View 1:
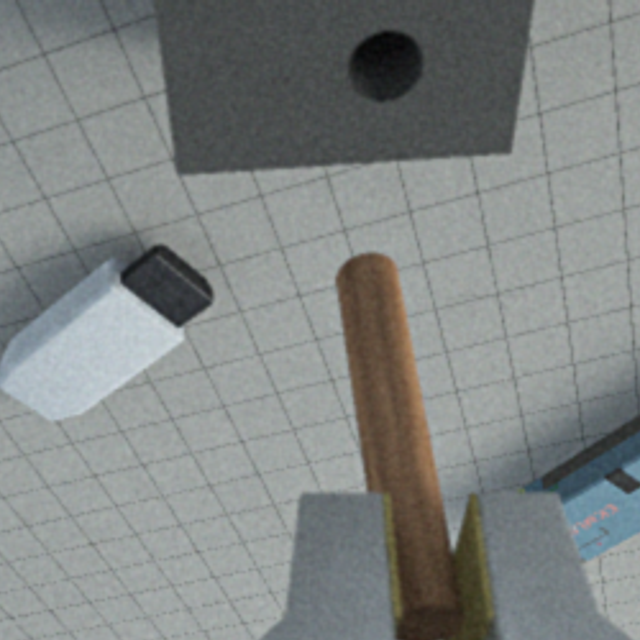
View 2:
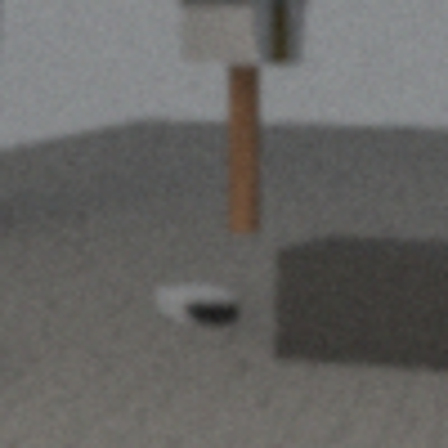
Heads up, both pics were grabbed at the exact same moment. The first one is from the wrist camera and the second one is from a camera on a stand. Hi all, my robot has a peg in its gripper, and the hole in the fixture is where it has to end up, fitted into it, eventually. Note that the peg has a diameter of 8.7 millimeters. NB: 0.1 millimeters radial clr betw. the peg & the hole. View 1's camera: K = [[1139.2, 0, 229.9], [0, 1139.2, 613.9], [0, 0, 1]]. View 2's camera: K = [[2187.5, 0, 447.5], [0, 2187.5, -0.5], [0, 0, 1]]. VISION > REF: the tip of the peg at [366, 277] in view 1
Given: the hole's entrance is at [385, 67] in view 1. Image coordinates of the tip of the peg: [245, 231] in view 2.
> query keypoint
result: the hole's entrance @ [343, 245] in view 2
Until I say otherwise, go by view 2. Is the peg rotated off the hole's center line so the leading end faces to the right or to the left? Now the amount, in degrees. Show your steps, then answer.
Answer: Leading end at [245, 231]
30 mm back along its center line: [244, 124]
If it were straight, that would be at [247, 124]
The difference has a component of 3.1 px to the left
At about 3.6 px/mm, that's 3.1 / 3.6 = 0.9 mm
Its back end leans asin(0.9 / 30) = 2° that way, so its leading end points to the right
Answer: 2° right
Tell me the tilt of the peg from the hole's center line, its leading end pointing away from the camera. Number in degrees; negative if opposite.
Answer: +3
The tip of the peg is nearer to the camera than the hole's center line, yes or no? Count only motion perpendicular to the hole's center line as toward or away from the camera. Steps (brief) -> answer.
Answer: View 2: leading end at [245, 231], hole at [343, 245]
View 1: leading end at [366, 277], hole at [385, 67]
Let g be the gap along the axis, d the offset away from view 2's camera, and s the offset to the right in view 2
s ≈ -27.1 mm
In view 2 it looks 3.1 mm out along the axis: 0.99 g + 0.1 d = 3.1
In view 1 it looks -6.2 mm across the axis (right is positive): -0.98 d - 0.22 s = -6.2
Solving: g = 1.9 mm, d = 12.4 mm
Answer: No
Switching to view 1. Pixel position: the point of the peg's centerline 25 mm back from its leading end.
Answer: [389, 411]
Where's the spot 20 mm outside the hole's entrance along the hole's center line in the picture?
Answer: [399, 173]
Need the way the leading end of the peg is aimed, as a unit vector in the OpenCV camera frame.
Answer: [-0.05, -0.84, 0.54]
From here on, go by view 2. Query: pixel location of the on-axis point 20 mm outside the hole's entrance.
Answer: [344, 172]
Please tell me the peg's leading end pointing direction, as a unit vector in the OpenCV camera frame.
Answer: [0.00, 1.00, 0.03]
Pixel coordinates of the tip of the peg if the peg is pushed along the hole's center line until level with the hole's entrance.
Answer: [245, 238]
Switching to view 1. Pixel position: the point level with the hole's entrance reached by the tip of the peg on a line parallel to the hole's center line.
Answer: [365, 267]
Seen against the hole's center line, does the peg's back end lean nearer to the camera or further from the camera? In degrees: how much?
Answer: 1° further
